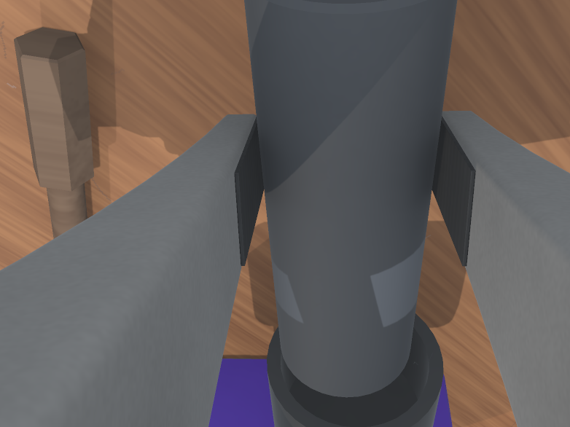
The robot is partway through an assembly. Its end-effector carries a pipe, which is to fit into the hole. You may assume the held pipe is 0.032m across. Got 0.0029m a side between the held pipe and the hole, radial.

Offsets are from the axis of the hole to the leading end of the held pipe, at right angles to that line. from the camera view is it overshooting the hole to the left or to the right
to the left
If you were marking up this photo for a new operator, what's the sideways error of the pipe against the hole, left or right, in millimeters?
Left, 2 mm
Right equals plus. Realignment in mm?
2 mm
